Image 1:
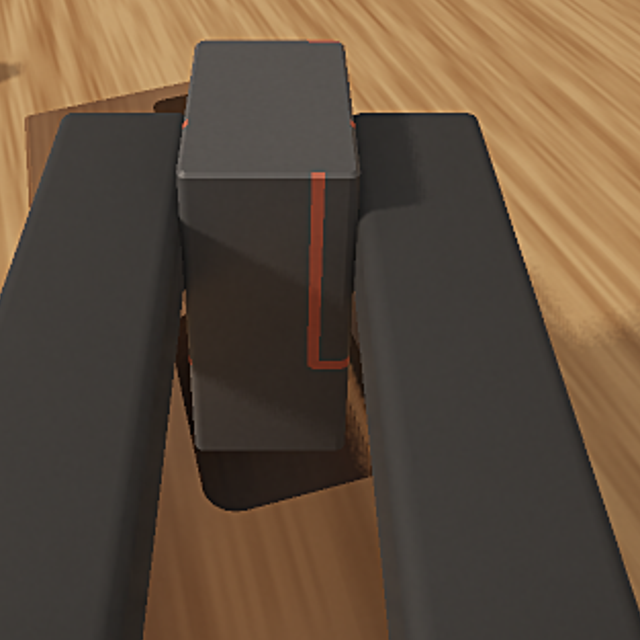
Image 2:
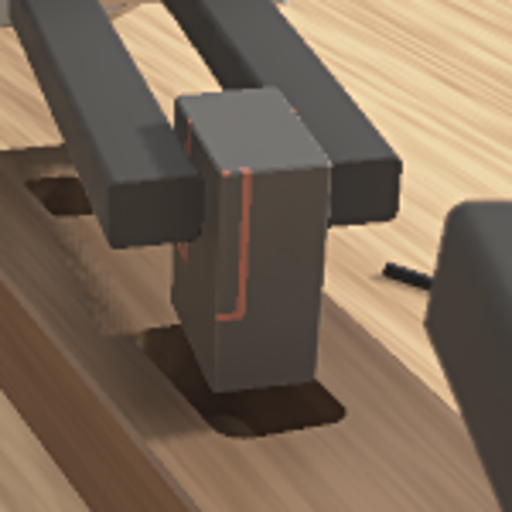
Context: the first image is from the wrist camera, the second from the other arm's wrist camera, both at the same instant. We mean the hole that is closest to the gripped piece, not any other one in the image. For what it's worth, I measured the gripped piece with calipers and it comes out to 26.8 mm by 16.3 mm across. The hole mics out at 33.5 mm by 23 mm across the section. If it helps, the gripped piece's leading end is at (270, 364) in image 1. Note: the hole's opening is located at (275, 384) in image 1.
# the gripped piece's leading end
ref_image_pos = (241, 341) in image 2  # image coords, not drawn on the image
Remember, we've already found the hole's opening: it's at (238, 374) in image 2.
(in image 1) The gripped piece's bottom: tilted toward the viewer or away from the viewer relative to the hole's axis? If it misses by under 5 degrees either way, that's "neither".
neither
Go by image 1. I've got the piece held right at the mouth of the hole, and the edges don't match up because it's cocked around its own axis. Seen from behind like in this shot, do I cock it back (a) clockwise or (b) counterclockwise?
b
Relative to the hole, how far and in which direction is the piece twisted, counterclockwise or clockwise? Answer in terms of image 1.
It's twisted 13° clockwise.
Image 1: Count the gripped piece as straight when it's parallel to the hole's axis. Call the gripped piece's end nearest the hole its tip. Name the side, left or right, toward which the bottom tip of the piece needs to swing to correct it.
right
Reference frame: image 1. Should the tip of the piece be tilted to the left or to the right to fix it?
The tip should be tilted to the right.
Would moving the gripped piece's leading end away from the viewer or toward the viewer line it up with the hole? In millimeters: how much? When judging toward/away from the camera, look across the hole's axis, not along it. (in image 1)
1 mm away
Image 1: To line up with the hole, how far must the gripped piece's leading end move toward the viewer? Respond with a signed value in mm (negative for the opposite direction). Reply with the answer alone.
-1
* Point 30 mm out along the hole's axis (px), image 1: (245, 190)
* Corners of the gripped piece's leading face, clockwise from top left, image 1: (211, 293), (330, 293), (340, 450), (198, 450)
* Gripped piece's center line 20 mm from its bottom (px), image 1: (269, 231)
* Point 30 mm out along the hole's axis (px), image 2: (266, 198)
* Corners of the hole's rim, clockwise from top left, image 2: (125, 331), (249, 313), (357, 419), (225, 443)
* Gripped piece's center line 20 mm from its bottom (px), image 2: (246, 226)
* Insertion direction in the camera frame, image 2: [-0.04, 0.86, 0.50]
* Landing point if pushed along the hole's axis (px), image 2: (236, 369)
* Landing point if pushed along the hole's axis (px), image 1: (274, 393)
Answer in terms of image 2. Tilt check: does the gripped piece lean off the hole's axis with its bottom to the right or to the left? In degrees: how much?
5 degrees right
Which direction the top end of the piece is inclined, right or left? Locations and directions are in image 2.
It is inclined to the left.
